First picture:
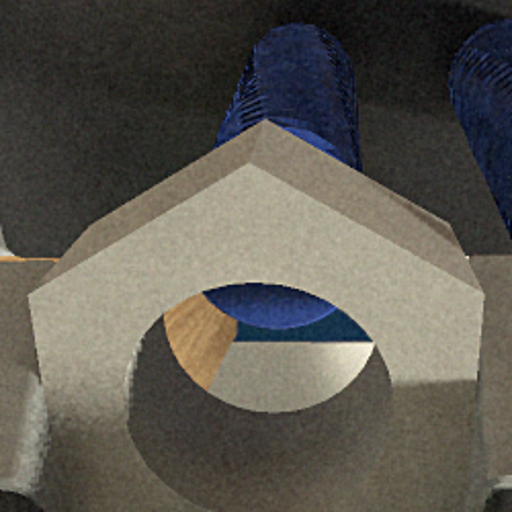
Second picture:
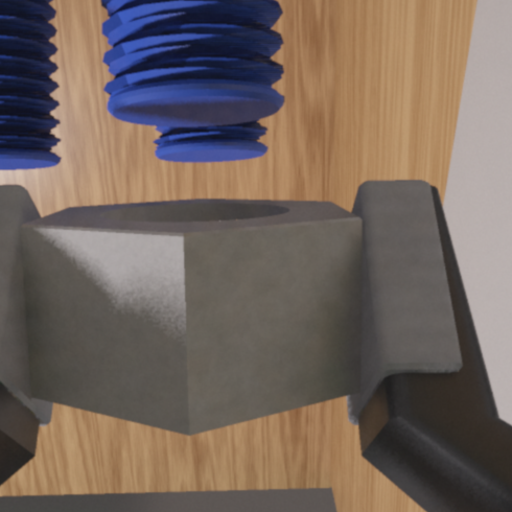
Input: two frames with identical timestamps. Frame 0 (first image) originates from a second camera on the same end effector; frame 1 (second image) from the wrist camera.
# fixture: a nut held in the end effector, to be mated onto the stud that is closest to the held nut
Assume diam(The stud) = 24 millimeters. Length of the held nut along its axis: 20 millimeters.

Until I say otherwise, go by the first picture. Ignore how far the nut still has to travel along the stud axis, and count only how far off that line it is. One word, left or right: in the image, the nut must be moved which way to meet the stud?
left

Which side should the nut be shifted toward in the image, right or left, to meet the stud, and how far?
Left, 0.7 mm

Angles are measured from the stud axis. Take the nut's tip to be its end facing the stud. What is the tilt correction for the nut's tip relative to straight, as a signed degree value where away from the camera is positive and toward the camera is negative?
-7°

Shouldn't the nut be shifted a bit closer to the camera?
Yes

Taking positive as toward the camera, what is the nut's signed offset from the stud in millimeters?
-1.7 mm
